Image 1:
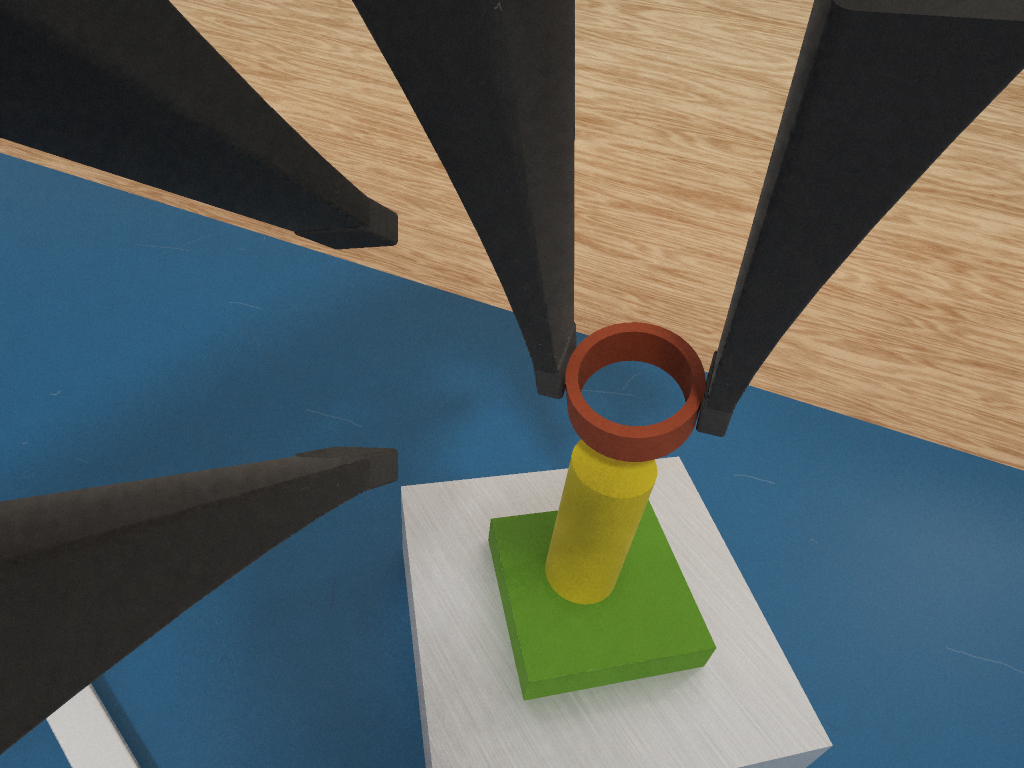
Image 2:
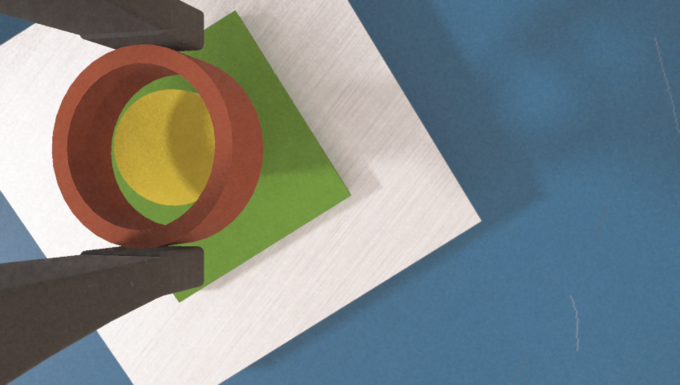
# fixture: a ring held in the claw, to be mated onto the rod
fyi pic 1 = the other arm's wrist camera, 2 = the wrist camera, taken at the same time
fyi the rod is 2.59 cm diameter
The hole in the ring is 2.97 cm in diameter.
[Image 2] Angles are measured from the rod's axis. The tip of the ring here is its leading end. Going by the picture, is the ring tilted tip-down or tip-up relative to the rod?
tip-down
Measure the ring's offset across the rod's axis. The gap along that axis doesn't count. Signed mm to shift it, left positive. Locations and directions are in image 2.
4.7 mm
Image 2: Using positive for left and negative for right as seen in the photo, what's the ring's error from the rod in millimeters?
-4.7 mm
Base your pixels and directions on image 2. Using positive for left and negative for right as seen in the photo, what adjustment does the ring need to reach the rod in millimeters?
+4.7 mm
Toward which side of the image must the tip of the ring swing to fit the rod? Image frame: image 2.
Left
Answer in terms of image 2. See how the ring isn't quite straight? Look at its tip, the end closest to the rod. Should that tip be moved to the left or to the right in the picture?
Left
